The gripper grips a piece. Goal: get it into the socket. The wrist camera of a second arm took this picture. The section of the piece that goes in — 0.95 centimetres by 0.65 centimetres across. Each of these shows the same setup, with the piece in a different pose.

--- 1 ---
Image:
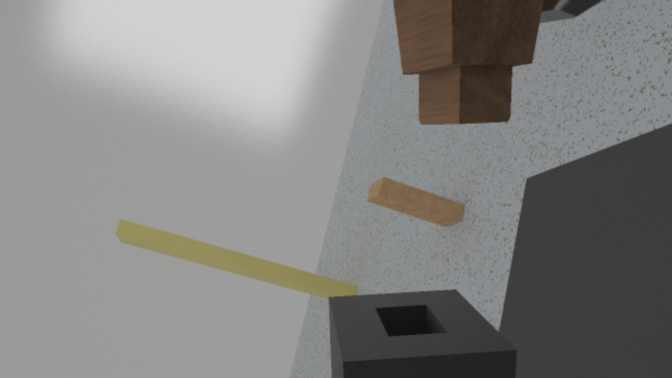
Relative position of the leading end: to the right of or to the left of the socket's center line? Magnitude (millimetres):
6.1 mm right
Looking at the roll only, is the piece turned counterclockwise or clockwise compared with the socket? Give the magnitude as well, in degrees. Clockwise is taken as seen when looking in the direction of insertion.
13° counterclockwise
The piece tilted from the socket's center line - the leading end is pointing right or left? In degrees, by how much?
0°
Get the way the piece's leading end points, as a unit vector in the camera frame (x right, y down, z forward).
[0.04, 0.97, 0.23]
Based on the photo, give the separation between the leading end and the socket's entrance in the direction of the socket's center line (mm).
22.8

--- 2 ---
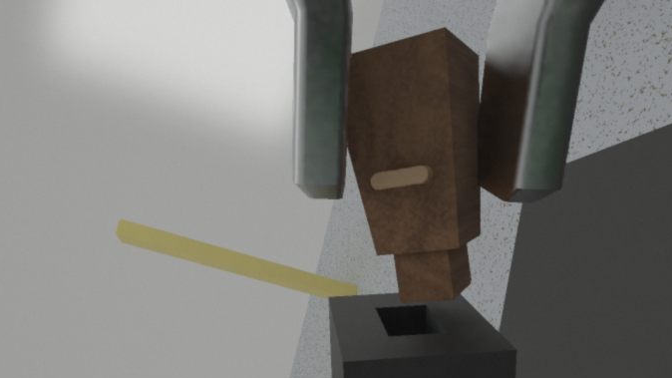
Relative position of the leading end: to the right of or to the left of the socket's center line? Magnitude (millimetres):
3.5 mm right
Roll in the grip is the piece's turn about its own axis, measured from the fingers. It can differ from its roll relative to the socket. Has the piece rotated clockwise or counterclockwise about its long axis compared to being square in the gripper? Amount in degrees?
31° clockwise
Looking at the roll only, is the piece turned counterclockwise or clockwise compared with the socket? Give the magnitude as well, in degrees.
30° clockwise
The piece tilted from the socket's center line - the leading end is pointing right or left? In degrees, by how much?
8° right
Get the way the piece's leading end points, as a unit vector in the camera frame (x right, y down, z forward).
[0.15, 0.98, 0.09]
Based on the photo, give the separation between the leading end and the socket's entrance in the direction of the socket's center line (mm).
2.5

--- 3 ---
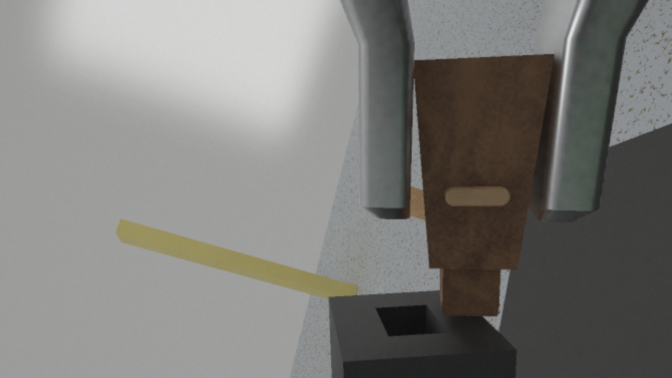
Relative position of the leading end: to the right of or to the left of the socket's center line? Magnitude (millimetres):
7.0 mm right
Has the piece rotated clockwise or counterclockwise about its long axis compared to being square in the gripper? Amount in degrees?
1° clockwise
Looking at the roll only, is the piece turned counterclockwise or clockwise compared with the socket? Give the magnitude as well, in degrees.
13° clockwise
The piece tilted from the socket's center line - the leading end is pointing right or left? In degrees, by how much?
0°
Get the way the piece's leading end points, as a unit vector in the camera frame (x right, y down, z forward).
[0.03, 0.97, 0.22]
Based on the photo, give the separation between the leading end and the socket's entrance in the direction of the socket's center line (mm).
0.6

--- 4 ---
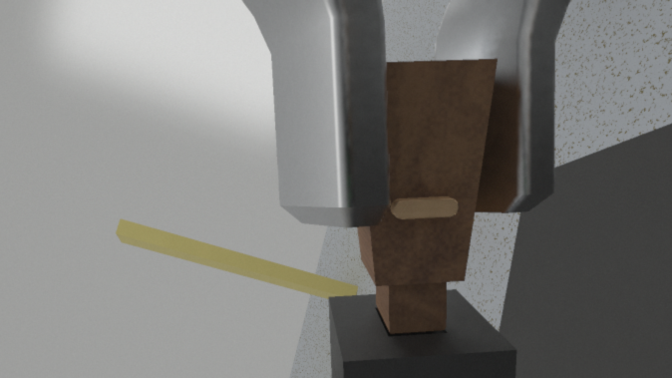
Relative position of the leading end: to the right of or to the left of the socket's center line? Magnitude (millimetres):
0.0 mm
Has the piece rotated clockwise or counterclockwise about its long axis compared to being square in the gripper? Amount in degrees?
24° clockwise
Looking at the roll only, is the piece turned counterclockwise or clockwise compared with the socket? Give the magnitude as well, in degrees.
0°
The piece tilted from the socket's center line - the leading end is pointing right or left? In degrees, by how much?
0°
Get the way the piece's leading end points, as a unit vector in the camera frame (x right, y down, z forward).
[0.04, 0.97, 0.23]
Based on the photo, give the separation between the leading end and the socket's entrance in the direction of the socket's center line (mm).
0.2

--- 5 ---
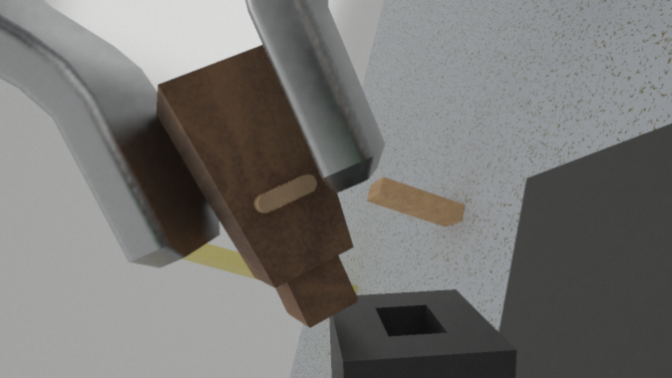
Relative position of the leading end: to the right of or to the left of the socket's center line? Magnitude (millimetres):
10.4 mm left
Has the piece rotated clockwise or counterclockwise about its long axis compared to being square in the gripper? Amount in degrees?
31° counterclockwise
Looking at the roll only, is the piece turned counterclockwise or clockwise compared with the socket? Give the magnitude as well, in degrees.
16° counterclockwise
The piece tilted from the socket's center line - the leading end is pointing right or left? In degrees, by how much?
22° right
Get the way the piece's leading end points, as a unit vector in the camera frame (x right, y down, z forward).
[0.40, 0.90, 0.18]
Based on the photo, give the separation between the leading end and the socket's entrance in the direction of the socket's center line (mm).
1.9
